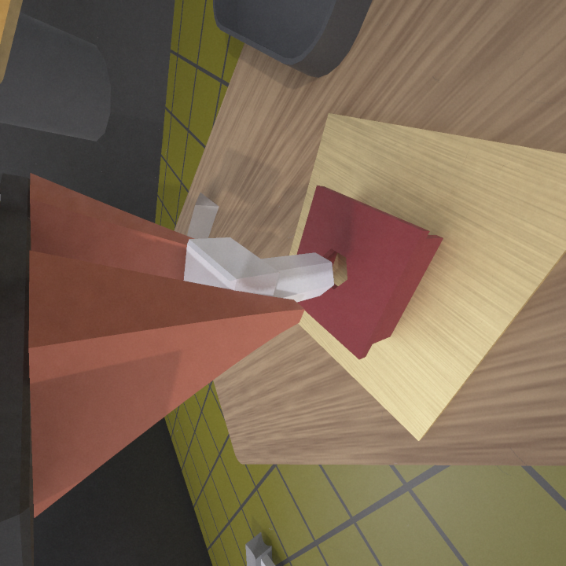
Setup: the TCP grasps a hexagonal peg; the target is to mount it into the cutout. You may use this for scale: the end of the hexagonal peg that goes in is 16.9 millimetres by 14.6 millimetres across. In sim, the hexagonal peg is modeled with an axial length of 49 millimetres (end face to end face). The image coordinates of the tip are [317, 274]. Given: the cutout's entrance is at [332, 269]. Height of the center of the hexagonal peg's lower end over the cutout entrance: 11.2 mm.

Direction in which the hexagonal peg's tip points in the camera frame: [0.72, -0.15, 0.68]

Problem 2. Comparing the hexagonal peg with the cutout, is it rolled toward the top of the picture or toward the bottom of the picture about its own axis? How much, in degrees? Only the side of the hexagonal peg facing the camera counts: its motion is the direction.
Up, 1 degree

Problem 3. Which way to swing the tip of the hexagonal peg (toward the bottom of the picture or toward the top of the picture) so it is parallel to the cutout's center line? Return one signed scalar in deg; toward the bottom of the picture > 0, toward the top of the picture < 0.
2

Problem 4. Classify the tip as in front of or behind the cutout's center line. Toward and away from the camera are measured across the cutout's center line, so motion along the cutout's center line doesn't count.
In front

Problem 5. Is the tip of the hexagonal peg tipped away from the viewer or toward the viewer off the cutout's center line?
Away
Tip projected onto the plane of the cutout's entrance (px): [336, 271]
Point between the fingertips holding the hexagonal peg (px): [270, 285]
